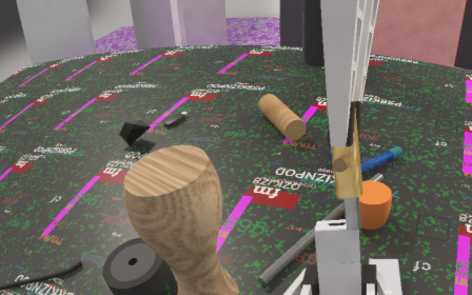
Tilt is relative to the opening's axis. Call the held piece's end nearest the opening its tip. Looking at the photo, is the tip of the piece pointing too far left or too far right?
It's pointing too far right.
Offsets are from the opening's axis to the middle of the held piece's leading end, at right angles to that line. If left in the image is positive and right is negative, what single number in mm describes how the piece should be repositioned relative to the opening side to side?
+6.5 mm
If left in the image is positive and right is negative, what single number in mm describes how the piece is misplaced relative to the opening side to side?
-6.5 mm
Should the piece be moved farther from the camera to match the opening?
Yes
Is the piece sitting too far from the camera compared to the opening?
No
